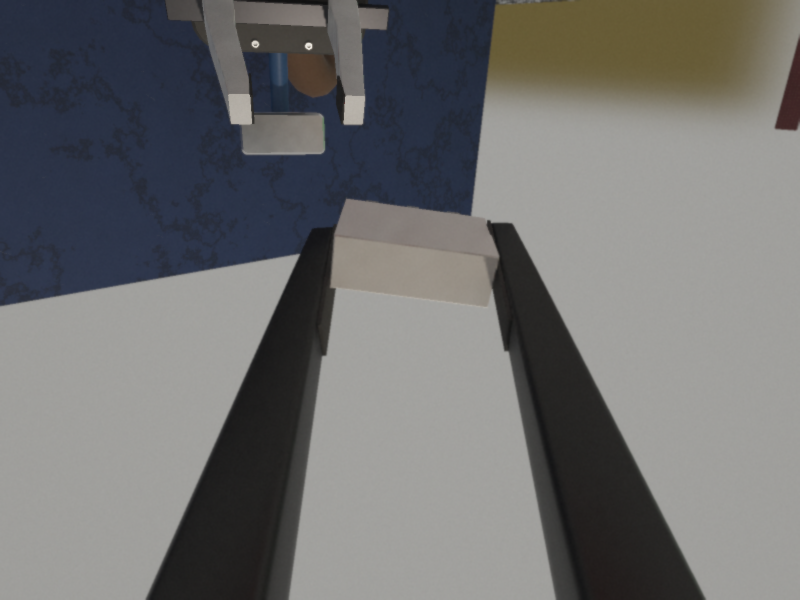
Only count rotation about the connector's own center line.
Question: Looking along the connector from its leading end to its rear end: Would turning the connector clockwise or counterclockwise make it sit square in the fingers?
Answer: clockwise
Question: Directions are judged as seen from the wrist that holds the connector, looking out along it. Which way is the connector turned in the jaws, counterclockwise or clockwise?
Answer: clockwise
